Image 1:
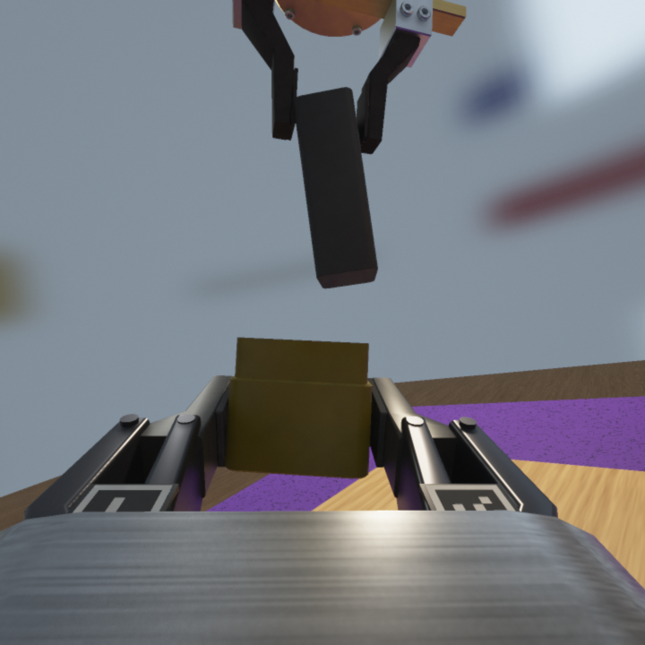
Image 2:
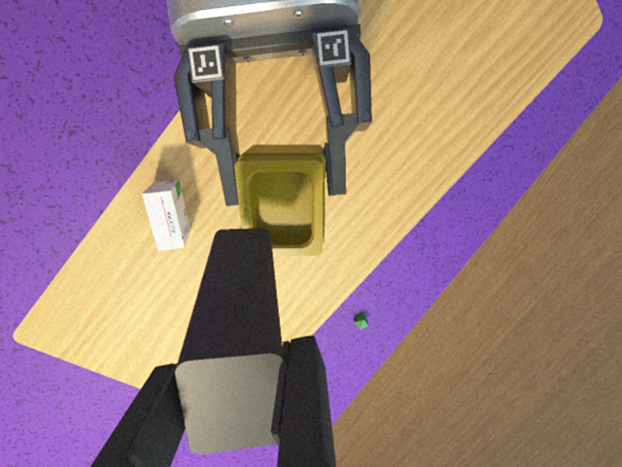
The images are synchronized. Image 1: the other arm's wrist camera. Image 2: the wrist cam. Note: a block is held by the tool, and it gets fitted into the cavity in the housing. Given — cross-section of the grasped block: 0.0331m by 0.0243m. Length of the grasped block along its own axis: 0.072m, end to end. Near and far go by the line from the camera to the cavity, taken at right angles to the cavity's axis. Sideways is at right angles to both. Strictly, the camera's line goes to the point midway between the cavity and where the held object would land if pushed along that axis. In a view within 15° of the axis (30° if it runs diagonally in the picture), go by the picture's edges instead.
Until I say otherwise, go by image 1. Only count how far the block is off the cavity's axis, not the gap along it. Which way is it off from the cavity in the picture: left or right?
Right

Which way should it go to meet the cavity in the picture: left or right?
Left

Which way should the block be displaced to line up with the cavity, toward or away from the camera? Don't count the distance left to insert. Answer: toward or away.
toward

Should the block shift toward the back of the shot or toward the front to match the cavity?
Toward the front

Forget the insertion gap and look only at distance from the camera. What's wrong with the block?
Too far from the camera.

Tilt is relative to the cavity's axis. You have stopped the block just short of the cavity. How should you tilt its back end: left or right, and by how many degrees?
Right, 10°

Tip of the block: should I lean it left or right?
Left.

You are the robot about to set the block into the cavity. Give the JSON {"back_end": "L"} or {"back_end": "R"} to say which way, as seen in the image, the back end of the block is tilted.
{"back_end": "L"}
